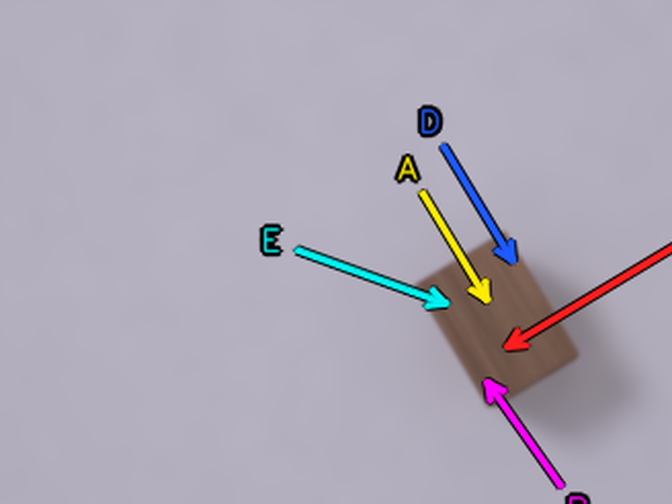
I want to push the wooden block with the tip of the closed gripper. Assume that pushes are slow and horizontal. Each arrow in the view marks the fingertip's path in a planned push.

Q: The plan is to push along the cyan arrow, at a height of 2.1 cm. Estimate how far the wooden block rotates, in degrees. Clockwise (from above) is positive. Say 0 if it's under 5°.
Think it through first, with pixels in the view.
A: The push goes from [297, 250] to [445, 303].
In the view, it goes mostly right.
The center of mass is at [501, 324]. Projected to the push's height, it's at [498, 321].
The push's line passes through the center of mass.
Pushing right, through the center of mass, slides it with almost no turn.
Answer: 0
